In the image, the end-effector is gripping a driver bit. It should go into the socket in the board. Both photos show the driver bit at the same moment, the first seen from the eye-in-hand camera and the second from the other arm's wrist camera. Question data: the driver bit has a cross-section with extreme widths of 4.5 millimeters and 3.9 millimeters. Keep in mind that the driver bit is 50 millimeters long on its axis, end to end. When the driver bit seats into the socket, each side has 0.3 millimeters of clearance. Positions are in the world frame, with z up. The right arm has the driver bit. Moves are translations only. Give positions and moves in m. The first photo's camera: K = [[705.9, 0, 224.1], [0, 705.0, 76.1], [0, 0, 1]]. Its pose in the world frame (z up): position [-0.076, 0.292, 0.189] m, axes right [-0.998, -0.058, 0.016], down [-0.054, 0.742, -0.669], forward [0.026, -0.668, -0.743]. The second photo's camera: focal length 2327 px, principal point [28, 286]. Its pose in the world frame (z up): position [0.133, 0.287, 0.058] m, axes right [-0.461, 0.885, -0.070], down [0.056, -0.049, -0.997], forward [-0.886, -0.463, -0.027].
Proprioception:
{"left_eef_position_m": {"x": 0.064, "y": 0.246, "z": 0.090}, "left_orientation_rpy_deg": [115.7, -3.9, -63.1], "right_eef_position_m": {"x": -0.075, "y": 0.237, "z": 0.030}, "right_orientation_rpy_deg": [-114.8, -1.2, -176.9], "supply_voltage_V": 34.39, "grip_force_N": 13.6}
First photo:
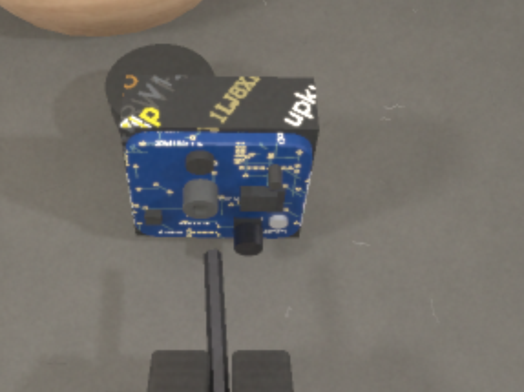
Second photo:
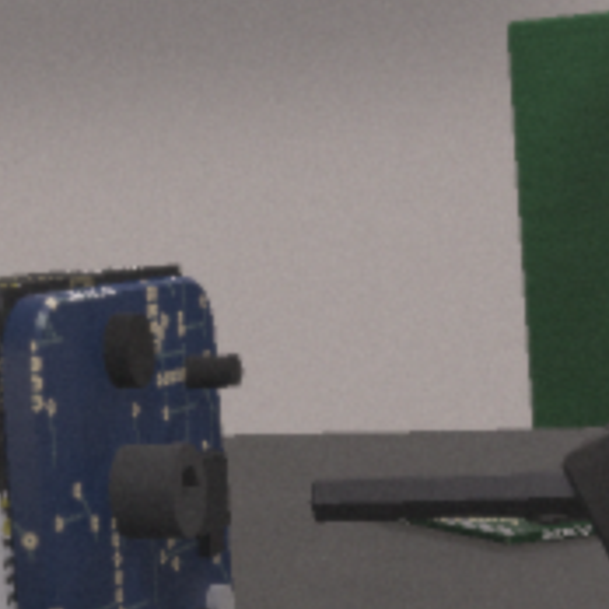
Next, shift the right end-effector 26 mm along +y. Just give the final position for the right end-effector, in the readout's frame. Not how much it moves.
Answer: {"x": -0.075, "y": 0.263, "z": 0.030}
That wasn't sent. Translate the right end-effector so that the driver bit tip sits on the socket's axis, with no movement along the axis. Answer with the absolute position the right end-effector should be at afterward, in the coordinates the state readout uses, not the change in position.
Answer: {"x": -0.072, "y": 0.237, "z": 0.032}
